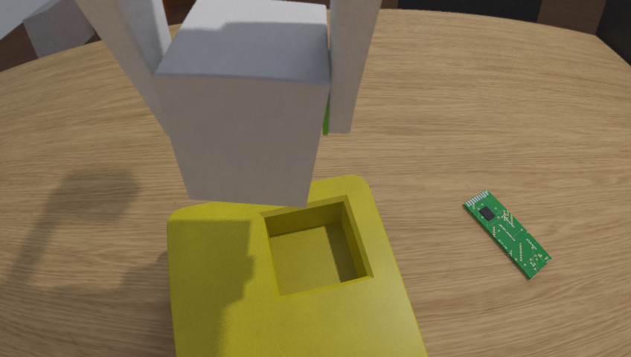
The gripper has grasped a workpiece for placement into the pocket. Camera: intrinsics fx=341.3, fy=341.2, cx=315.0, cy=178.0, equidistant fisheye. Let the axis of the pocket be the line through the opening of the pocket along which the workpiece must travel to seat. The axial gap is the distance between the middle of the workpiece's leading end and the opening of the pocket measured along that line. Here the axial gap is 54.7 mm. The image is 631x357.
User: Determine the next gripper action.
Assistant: Swing the workpiece's tail end 7° left, pivoting on its leading end. Turn it 13° counterclockwise, as seen from its tail end. Shift the workpiece 16.7 mm right and 7.7 mm to the near side. Then push it straight in.
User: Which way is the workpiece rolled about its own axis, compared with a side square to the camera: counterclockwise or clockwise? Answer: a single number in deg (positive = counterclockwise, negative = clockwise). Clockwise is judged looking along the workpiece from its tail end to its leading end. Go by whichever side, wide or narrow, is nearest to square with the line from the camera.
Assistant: -8
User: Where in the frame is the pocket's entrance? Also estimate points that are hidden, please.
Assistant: (313, 244)
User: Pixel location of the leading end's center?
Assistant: (252, 158)
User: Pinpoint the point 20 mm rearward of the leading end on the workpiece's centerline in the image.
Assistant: (251, 109)
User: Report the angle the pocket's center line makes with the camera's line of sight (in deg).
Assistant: 23
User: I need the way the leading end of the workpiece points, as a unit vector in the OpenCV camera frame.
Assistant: [-0.12, 0.57, 0.81]
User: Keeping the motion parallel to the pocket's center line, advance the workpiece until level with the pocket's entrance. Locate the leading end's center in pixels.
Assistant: (272, 234)
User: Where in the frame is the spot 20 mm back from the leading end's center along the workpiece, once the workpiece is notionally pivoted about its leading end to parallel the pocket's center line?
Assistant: (241, 110)
